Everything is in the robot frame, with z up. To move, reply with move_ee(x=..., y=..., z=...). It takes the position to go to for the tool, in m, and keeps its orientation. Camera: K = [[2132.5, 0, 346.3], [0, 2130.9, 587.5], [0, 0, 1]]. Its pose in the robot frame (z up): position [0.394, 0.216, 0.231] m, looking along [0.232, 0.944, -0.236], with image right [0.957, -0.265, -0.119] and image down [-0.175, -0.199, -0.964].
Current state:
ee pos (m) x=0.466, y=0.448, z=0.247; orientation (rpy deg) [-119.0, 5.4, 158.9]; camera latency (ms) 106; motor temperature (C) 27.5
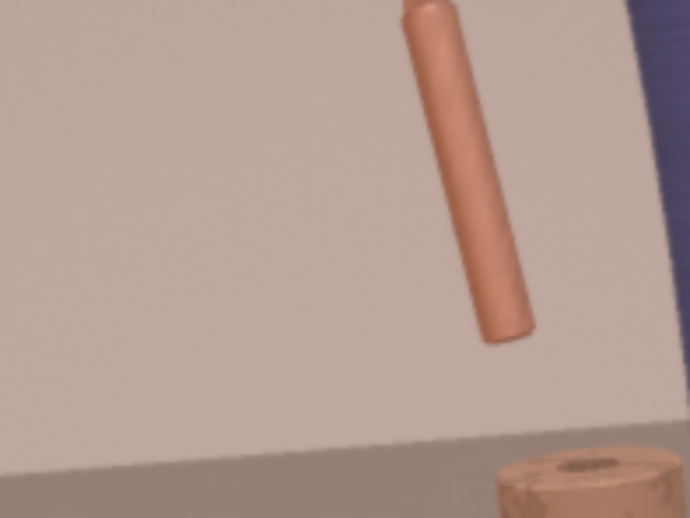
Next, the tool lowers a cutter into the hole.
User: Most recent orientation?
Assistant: [-119.0, 5.4, 158.9]
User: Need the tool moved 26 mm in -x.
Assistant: move_ee(x=0.440, y=0.448, z=0.247)
